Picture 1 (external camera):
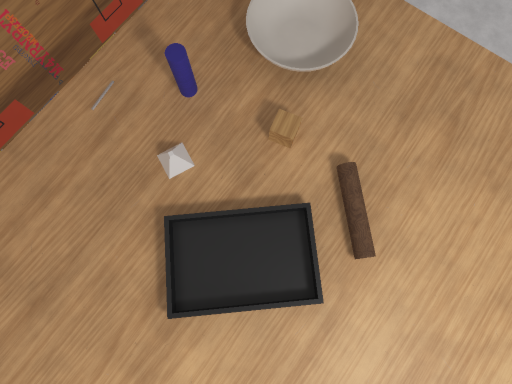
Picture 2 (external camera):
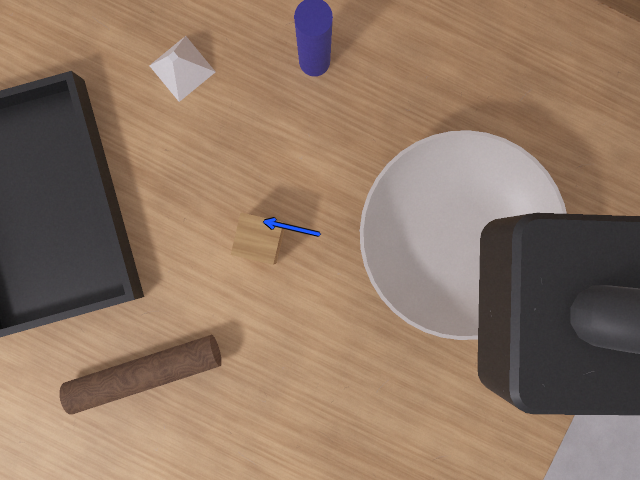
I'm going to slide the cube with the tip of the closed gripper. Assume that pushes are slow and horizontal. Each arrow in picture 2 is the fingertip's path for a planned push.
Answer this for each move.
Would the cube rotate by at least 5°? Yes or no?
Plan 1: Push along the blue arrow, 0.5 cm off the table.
Yes
